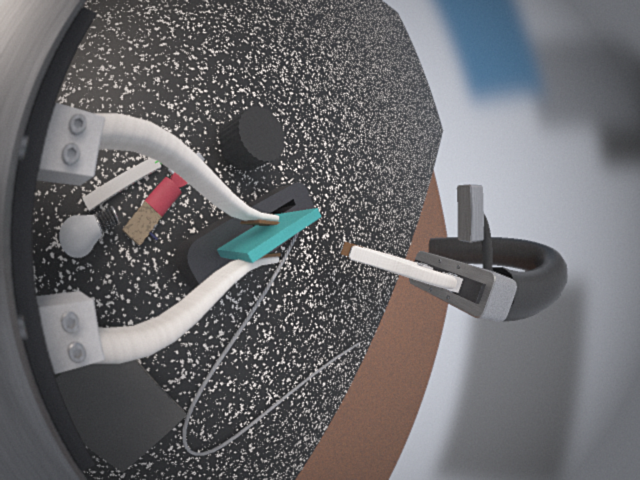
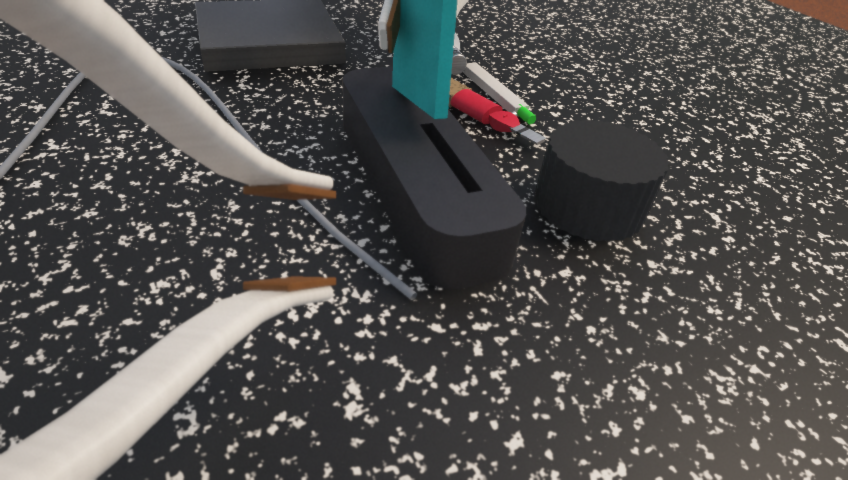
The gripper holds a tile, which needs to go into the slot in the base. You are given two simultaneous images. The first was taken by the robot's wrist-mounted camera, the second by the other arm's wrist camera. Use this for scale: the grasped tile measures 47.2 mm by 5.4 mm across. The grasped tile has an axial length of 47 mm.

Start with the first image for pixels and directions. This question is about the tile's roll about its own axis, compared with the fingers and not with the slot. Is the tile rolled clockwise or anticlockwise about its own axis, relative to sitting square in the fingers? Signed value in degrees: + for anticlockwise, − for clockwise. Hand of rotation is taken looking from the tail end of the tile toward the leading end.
29

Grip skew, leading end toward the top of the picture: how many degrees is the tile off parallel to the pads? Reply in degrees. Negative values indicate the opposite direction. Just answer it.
0

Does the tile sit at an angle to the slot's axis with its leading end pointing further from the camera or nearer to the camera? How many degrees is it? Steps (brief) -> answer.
Leading end at x=248, y=234
30 mm back along its center line: x=270, y=233
If it were straight, that would be at x=279, y=231
The difference has a component of 8.1 px nearer to the camera
At about 1.34 px/mm, that's 8.1 / 1.34 = 6.0 mm
Its tail end leans asin(6.0 / 30) = 12° that way, so its leading end points further from the camera
=> 12 deg further

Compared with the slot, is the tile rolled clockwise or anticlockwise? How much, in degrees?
1 deg anticlockwise

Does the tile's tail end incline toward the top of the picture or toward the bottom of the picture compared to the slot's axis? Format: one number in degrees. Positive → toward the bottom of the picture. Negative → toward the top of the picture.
1

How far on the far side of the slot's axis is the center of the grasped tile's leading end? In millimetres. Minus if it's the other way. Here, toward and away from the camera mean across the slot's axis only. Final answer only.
-31.3
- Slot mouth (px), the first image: x=275, y=213
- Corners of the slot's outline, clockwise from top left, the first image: x=252, y=224, x=293, y=198, x=296, y=205, x=255, y=231
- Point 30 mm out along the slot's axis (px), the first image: x=306, y=208
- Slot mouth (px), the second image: x=448, y=155
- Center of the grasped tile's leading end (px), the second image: x=417, y=101
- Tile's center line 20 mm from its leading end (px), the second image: x=420, y=50
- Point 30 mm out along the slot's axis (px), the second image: x=458, y=79
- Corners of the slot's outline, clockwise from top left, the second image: x=419, y=124, x=432, y=122, x=482, y=190, x=467, y=193
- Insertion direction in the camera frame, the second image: [-0.08, 0.75, 0.65]
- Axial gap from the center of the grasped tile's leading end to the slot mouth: 4.8 mm
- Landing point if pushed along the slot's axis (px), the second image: x=416, y=112
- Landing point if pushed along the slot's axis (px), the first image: x=244, y=235
